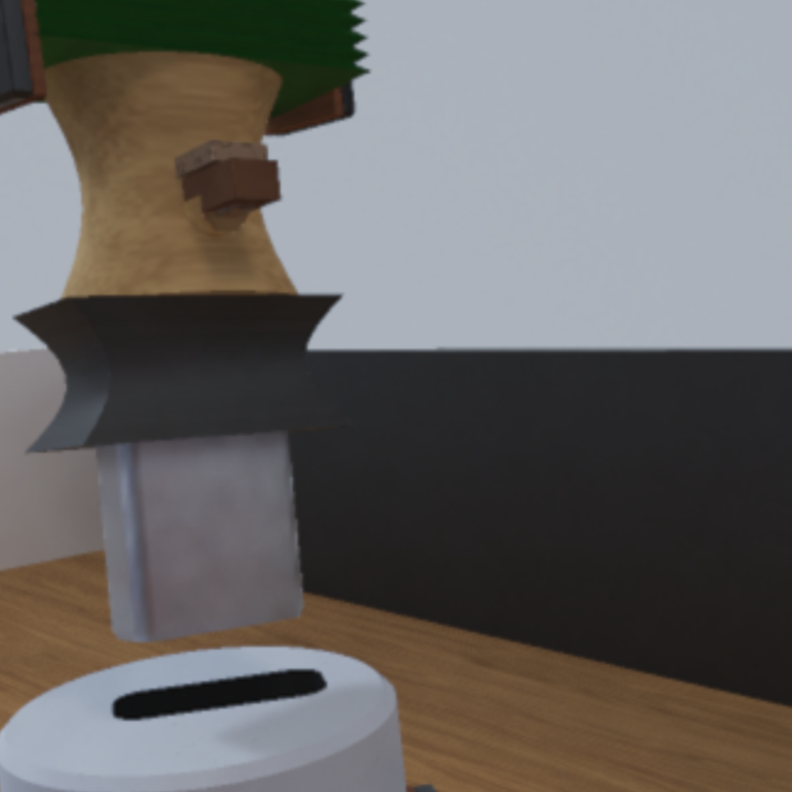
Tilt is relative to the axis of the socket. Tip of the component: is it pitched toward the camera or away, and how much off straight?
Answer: Toward, 7.8°
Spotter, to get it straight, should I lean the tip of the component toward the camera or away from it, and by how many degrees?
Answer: Away from the camera, 7.8°
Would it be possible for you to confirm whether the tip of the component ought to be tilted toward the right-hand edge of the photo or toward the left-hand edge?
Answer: It ought to be tilted toward the right-hand edge.
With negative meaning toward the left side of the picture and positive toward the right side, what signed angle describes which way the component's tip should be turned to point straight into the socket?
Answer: +2.0°
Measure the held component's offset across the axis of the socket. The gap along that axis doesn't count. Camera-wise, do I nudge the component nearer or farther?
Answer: farther
